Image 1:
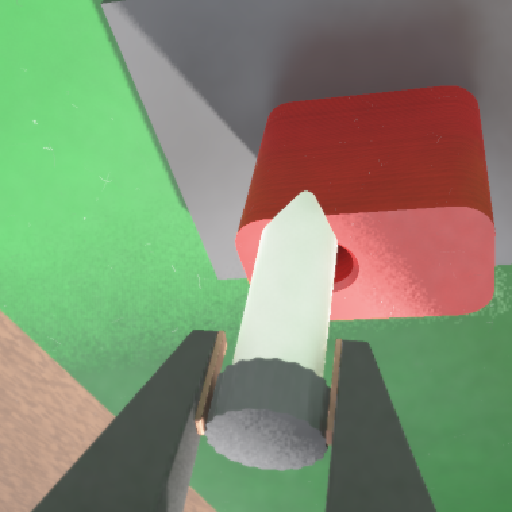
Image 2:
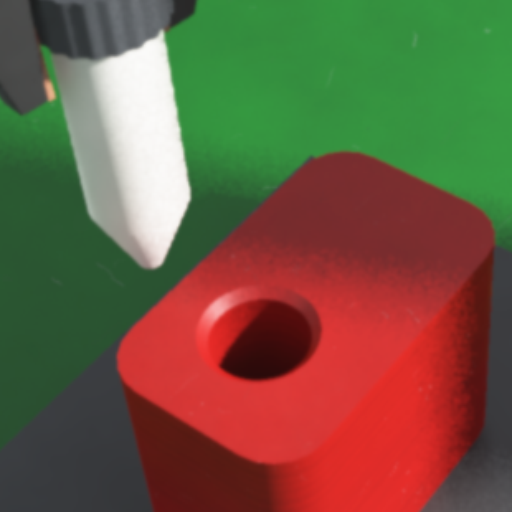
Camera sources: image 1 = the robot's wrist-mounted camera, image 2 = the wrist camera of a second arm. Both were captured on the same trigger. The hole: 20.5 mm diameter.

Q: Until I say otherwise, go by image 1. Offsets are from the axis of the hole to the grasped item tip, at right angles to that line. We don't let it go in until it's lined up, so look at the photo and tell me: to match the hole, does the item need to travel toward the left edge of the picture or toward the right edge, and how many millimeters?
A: Toward the right edge, 7 mm

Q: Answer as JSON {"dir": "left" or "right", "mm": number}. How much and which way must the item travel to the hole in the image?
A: {"dir": "right", "mm": 7}

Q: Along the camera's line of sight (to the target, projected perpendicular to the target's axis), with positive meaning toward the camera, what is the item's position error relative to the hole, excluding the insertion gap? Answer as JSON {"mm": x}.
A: {"mm": 29}

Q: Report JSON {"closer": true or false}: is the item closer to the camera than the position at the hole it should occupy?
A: {"closer": true}
